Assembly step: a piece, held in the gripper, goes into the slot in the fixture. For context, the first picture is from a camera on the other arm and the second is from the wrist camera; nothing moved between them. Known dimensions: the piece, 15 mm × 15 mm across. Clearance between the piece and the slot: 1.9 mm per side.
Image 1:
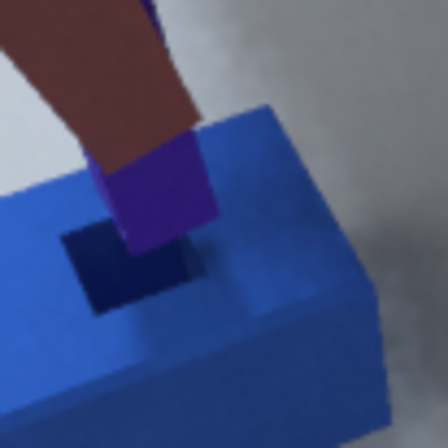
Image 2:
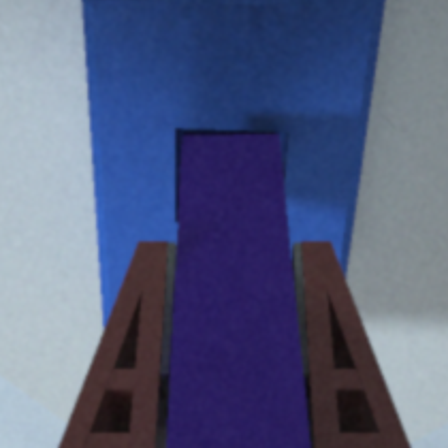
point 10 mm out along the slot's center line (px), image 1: (121, 214)
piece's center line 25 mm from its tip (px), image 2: (233, 276)
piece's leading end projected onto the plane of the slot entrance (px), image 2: (230, 147)
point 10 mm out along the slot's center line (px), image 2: (230, 211)
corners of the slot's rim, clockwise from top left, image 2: (175, 128), (289, 131), (281, 225), (175, 222)
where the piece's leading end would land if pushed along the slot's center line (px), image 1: (169, 241)
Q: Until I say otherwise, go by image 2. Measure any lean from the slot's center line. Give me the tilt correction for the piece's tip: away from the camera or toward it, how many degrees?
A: Away from the camera, 3°
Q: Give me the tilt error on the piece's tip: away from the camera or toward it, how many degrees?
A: Toward the camera, 3°
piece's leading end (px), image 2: (230, 174)
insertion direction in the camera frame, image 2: [0.00, -0.61, 0.79]
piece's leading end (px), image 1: (159, 205)
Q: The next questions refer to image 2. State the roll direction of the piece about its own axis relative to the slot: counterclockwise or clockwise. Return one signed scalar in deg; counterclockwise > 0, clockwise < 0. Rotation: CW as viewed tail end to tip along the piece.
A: 2
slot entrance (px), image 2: (230, 179)
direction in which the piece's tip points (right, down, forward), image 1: [0.03, 0.58, 0.82]
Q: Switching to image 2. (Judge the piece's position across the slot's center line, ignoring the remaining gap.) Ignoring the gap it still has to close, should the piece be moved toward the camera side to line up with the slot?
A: No
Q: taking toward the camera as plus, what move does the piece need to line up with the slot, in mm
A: -6.2 mm
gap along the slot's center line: 8.8 mm
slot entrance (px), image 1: (132, 255)
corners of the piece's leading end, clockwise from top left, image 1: (98, 193), (185, 156), (221, 218), (133, 257)
